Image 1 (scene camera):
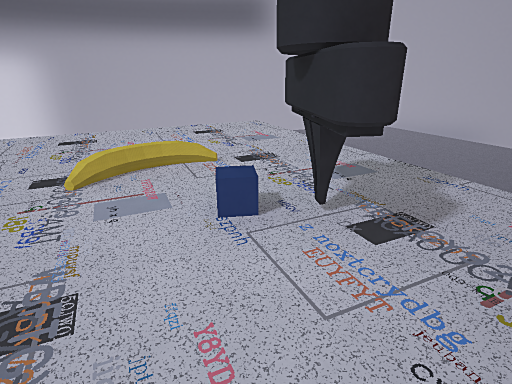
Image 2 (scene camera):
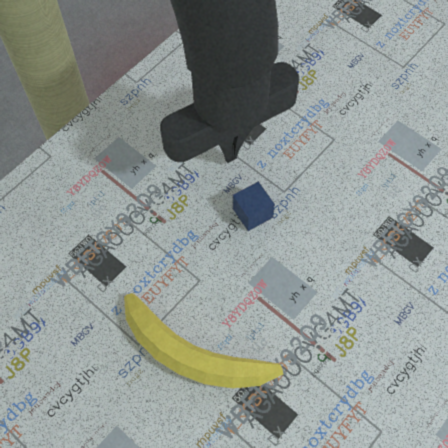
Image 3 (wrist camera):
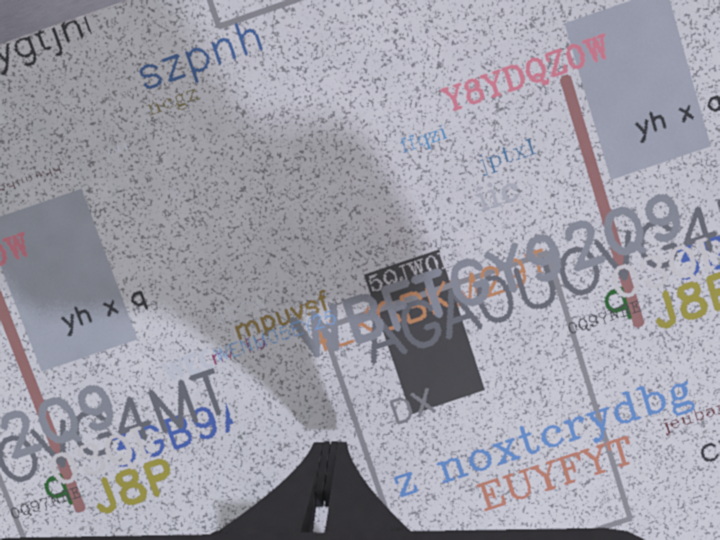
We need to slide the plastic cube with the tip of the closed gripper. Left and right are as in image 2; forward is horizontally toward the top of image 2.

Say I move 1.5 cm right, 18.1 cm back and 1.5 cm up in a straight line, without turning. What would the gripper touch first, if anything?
The plastic cube
